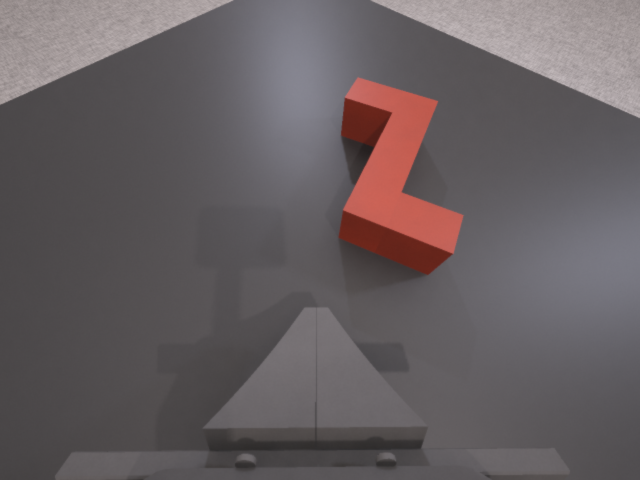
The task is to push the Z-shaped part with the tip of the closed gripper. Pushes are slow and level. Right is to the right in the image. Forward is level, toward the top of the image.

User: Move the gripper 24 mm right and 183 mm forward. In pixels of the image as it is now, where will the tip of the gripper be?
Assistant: [347, 76]

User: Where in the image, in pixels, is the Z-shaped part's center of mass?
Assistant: [389, 167]

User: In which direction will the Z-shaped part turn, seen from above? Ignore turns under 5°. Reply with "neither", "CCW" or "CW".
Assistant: CW

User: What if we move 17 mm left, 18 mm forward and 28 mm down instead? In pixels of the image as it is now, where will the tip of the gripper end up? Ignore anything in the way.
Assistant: [287, 292]

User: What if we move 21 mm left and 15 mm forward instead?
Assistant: [273, 284]

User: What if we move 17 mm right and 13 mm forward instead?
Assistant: [350, 289]

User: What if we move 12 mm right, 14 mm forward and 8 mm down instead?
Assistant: [339, 290]

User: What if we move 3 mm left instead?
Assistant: [309, 315]

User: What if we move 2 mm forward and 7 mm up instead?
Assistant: [316, 309]
